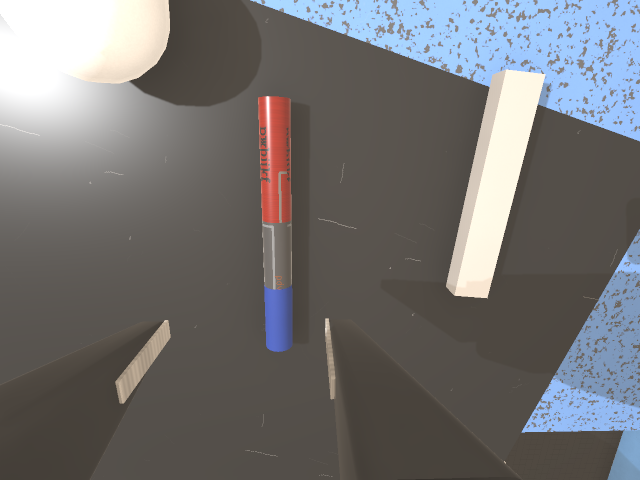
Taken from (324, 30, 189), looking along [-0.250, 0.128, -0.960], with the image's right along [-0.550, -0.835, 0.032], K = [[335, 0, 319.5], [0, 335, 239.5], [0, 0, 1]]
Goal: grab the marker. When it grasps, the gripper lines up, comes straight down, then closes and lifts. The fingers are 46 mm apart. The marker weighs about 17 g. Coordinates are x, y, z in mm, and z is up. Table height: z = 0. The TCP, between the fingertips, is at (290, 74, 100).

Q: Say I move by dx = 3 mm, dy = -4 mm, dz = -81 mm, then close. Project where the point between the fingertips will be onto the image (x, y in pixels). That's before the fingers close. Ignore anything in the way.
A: (277, 237)

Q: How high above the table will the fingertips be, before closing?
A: 18 mm

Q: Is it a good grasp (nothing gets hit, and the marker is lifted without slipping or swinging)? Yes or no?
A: No

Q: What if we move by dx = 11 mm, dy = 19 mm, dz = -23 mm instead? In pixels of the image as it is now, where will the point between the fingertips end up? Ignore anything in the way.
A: (200, 297)

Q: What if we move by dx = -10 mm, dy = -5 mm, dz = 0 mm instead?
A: (281, 343)

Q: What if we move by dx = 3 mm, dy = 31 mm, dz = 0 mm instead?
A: (162, 371)
